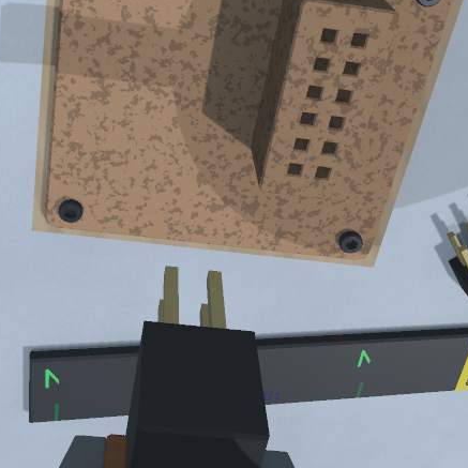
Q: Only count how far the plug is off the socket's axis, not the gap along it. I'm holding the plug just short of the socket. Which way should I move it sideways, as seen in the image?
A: Right.
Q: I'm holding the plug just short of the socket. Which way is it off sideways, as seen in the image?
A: Left.
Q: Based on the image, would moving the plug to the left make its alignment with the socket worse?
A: Yes
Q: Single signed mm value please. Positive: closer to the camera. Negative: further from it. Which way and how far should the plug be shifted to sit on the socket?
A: 10.0
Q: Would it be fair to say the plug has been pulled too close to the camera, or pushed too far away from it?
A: pushed
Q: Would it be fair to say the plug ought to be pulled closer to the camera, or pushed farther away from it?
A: pulled
